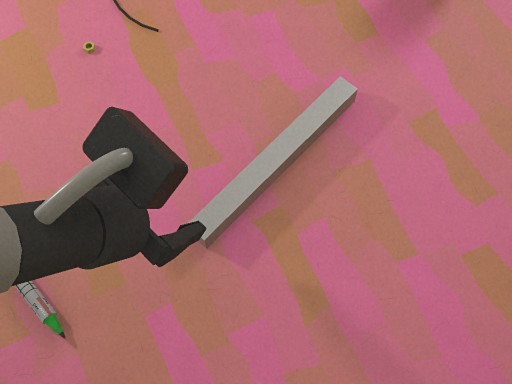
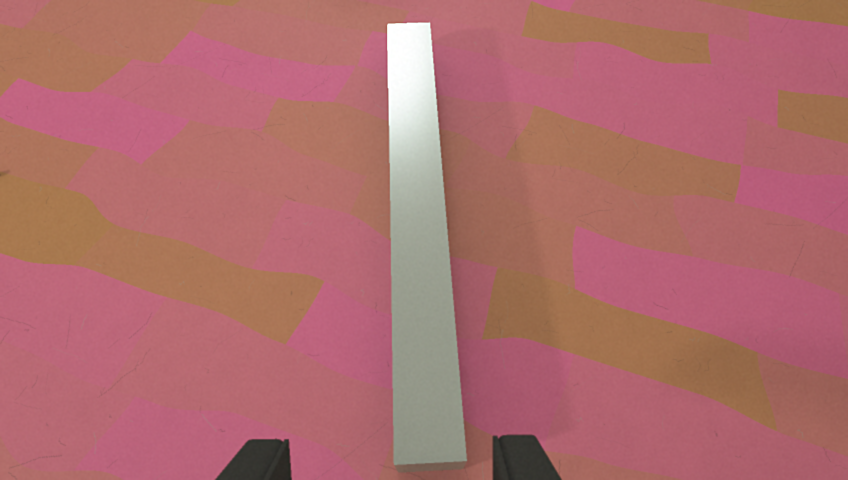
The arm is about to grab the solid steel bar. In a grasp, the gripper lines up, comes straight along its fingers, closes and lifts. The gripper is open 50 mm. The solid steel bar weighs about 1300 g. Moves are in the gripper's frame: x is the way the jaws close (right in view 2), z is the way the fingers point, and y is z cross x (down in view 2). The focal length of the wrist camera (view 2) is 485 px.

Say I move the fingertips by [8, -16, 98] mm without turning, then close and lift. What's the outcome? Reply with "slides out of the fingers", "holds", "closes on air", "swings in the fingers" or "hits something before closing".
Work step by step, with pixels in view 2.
Open fingertips: [367, 299] and [480, 297]
Their height above the table: 17 mm
Way in: clear.
The fingers overlap it by 19 mm from their tips.
Width at the pads: 26 mm
Once gripped, the pads press on it head-on.
Weight: about 1300 g
Center of mass: [417, 199]
That's more twist than the pads can resist.
Answer: swings in the fingers

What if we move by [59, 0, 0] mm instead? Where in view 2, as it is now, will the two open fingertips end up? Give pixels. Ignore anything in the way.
[529, 465] and [731, 462]

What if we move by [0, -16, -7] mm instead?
[278, 426] and [496, 422]

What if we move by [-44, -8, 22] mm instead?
[161, 400] and [332, 397]

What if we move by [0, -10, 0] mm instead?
[289, 433] and [492, 430]

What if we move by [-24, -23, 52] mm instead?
[258, 317] and [402, 315]
